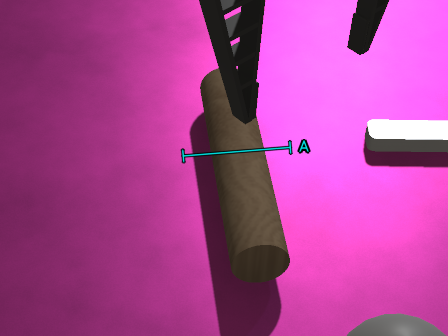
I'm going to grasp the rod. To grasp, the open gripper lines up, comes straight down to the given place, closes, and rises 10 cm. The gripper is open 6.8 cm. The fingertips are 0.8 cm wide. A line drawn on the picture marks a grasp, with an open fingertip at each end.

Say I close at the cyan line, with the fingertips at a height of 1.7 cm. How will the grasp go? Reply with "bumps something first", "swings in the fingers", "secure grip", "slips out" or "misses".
secure grip
